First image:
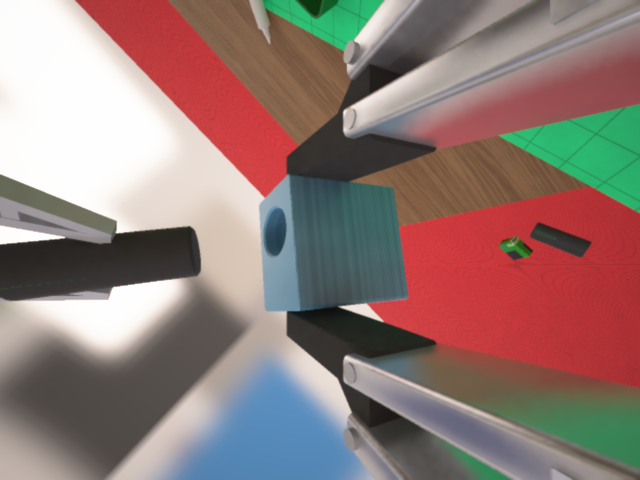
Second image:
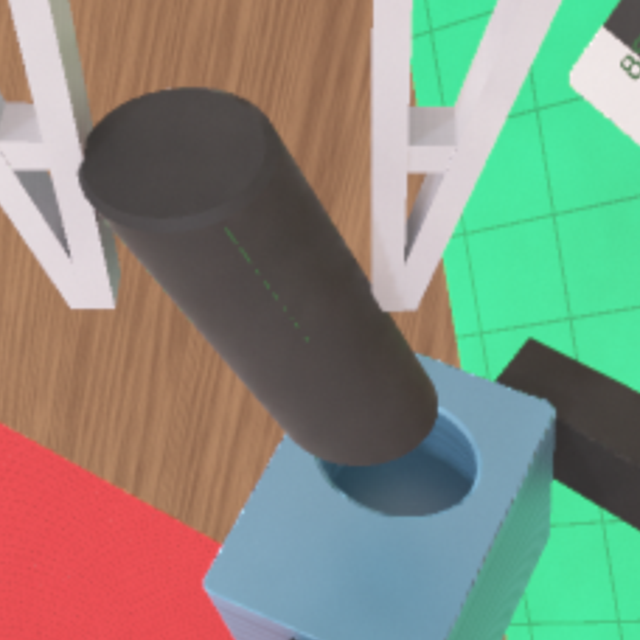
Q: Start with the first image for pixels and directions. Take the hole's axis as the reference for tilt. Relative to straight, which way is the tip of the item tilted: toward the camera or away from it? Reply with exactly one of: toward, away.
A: toward
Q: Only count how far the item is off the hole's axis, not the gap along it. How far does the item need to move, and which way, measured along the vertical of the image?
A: 6.8 mm toward the top
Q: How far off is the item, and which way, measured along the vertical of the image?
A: 6.8 mm toward the bottom
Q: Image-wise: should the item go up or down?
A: Up
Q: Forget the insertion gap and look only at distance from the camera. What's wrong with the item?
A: Too close to the camera.
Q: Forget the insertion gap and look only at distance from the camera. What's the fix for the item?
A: Move it away from the camera.
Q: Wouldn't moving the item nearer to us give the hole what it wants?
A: No
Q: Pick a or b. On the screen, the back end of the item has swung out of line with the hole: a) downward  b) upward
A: a
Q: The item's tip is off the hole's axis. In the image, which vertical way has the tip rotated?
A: Up
